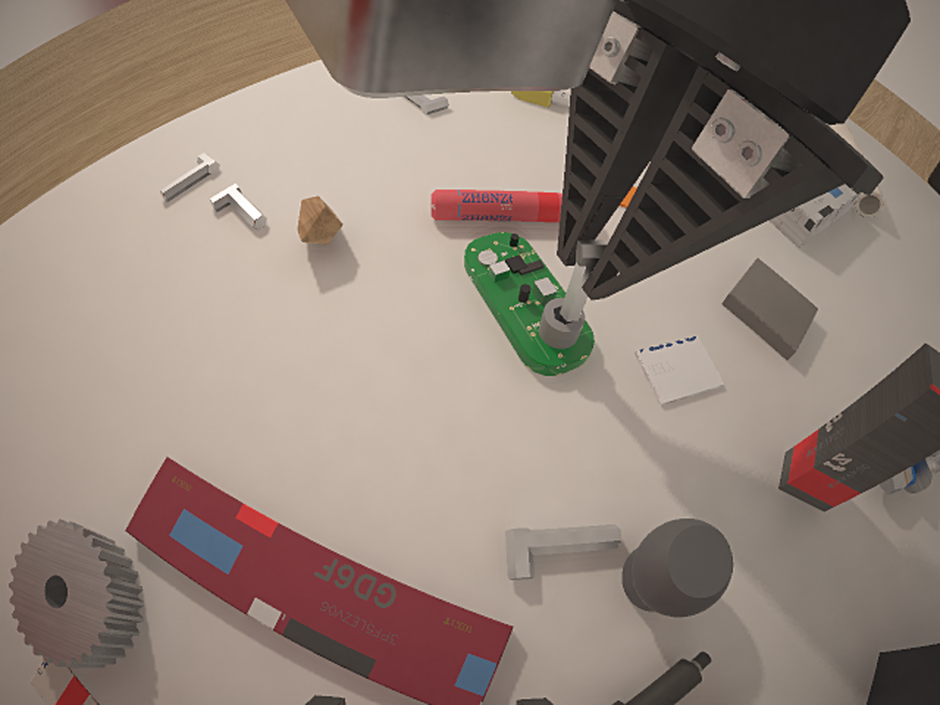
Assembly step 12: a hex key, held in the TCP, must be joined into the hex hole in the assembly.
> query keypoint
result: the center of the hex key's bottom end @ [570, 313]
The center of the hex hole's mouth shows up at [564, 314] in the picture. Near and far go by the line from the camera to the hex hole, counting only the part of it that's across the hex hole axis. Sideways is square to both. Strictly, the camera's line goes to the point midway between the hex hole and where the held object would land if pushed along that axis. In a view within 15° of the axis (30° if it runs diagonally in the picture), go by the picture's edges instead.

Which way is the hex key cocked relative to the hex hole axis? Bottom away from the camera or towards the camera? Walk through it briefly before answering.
Bottom at [570, 313]
30 mm back along its center line: [590, 257]
If it were straight, that would be at [591, 254]
The difference has a component of 3.2 px towards the camera
At about 2.25 px/mm, that's 3.2 / 2.25 = 1.4 mm
Its rear end leans asin(1.4 / 30) = 3° that way, so its bottom points away from the camera
=> away
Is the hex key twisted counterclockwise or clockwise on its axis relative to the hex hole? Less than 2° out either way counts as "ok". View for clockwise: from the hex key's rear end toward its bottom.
clockwise
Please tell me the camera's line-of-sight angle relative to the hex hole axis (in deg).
39
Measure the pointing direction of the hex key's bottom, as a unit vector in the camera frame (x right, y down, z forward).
[-0.04, 0.49, 0.87]
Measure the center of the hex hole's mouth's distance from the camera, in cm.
17.6 cm
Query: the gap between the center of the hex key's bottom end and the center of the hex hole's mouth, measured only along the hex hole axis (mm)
2.4
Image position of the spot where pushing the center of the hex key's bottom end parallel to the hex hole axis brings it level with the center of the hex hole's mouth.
[569, 317]
